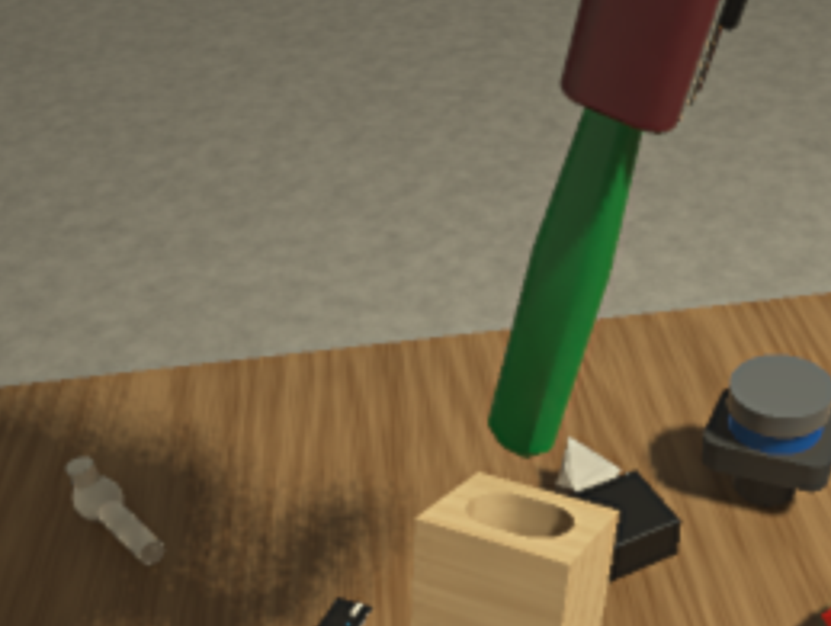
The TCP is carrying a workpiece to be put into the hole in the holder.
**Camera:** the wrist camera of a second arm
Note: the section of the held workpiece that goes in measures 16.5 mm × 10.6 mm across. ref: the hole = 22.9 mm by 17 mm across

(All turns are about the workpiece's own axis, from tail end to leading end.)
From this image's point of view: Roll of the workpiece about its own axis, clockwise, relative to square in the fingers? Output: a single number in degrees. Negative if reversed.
9
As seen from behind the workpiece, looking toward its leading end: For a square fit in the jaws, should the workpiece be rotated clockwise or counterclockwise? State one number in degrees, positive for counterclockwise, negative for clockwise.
9
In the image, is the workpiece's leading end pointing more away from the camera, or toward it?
Away
